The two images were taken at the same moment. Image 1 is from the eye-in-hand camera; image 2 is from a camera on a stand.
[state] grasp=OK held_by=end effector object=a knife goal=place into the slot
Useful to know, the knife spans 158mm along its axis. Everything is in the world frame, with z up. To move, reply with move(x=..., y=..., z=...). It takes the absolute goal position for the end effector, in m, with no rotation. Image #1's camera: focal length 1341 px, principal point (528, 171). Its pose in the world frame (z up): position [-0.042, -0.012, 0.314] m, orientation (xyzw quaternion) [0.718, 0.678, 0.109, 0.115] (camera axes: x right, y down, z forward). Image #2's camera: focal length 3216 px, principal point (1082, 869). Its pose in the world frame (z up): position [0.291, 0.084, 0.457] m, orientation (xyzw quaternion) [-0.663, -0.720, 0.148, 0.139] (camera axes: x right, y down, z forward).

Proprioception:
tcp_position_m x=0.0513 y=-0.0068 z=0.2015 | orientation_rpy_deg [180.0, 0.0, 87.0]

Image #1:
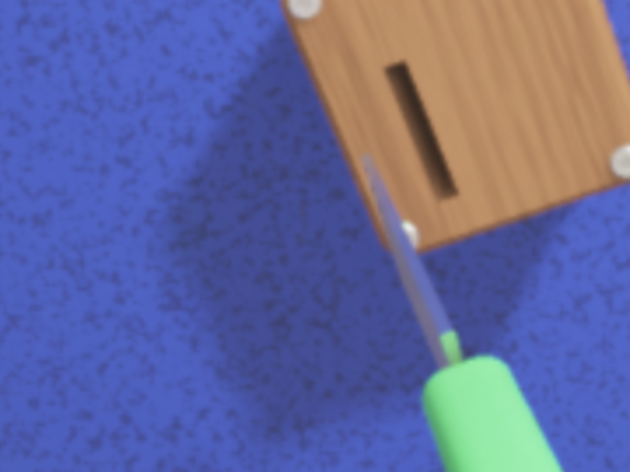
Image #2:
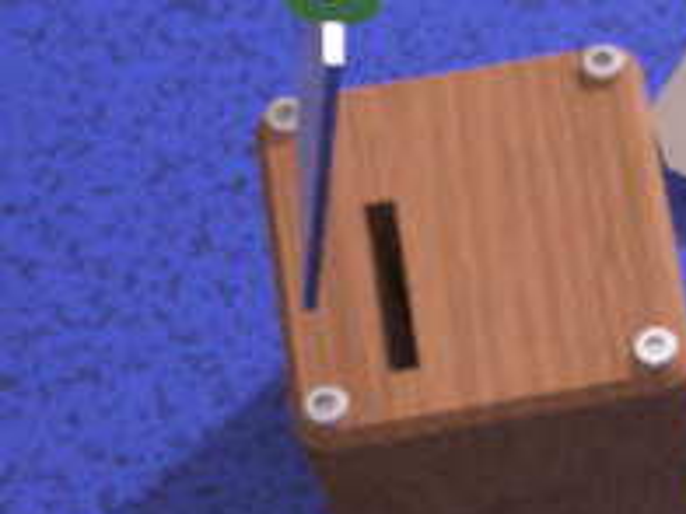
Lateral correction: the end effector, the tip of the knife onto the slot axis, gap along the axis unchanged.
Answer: move(x=0.0438, y=0.0005, z=0.2015)
